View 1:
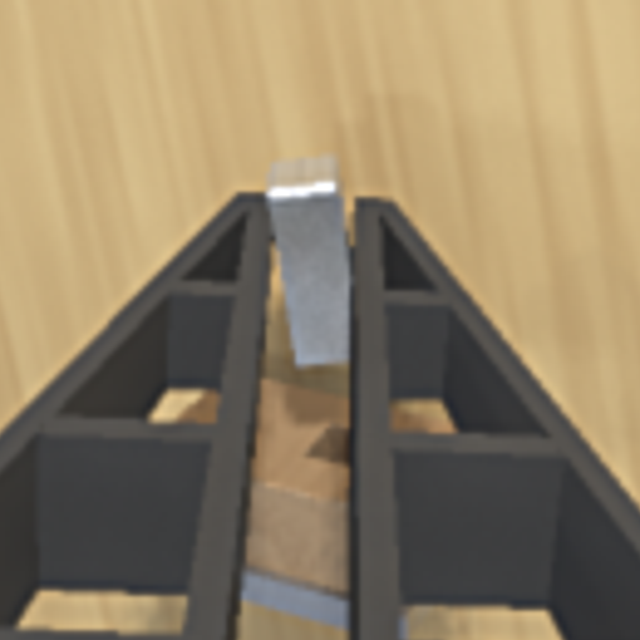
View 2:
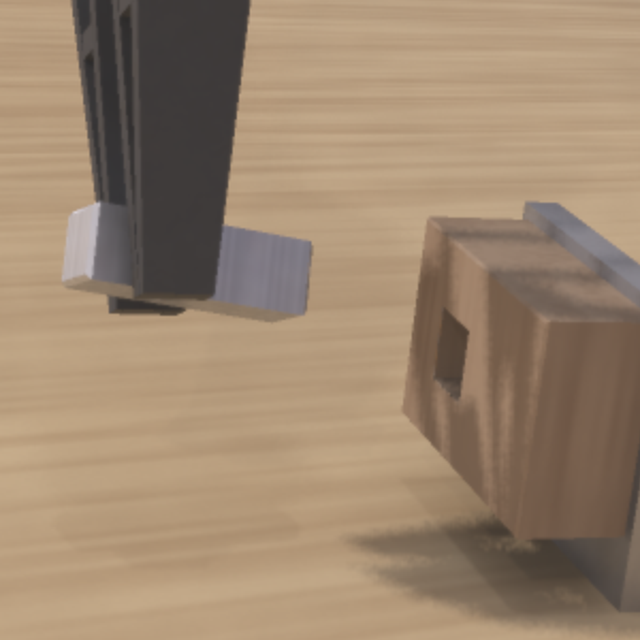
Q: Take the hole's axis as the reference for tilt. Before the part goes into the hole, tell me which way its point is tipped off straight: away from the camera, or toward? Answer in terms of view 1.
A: Away
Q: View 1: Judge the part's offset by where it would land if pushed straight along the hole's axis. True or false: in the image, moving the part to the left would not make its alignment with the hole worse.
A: False
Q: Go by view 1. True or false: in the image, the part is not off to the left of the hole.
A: False
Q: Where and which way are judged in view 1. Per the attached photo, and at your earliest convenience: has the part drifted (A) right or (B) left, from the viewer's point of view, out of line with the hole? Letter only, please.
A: B
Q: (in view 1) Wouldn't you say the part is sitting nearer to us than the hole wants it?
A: Yes
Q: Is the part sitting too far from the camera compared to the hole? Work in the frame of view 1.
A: No
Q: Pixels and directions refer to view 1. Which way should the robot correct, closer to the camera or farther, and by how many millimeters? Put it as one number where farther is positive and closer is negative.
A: +7.2 mm
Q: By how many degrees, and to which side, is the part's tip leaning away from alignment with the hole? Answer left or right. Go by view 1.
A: 7 degrees, right
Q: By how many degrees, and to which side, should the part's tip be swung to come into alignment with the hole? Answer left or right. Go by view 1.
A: 7 degrees, left
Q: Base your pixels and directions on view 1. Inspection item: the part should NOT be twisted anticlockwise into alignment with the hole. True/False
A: True
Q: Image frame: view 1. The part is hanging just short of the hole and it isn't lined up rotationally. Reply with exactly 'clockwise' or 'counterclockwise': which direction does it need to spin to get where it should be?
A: clockwise
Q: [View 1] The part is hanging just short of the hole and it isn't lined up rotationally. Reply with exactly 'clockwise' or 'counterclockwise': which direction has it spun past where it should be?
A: counterclockwise
